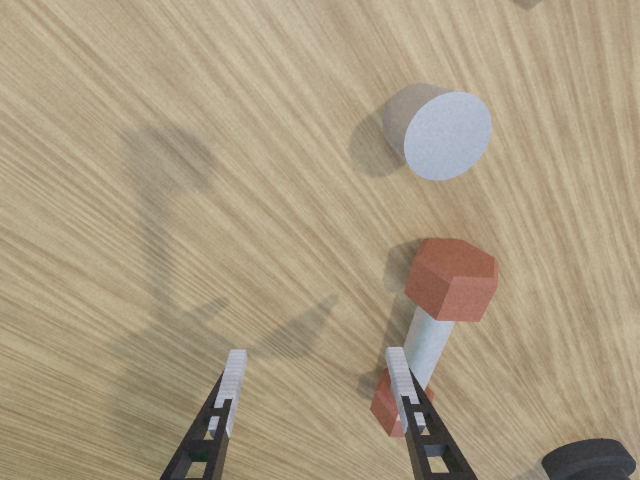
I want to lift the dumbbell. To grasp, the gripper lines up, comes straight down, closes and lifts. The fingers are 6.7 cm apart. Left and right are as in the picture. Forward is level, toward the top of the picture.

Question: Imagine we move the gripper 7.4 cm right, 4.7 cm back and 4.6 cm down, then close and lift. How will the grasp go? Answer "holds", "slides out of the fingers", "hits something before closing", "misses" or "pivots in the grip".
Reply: holds

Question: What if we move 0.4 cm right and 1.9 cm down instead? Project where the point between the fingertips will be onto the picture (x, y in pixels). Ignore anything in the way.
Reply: [324, 322]

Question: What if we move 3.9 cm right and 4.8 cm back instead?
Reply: [385, 405]

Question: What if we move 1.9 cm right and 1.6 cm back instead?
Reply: [354, 372]

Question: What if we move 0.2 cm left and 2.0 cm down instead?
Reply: [313, 321]
